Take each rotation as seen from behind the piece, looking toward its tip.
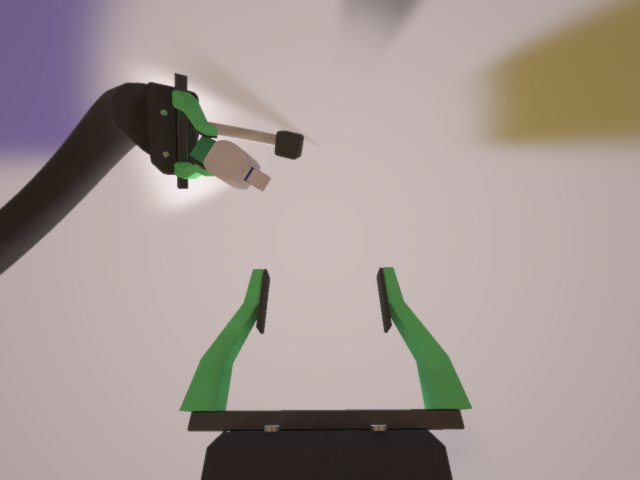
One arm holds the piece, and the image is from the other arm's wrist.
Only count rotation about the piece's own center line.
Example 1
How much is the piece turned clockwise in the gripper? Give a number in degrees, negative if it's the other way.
-31

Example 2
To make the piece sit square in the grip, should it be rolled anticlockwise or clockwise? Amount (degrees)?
31° clockwise
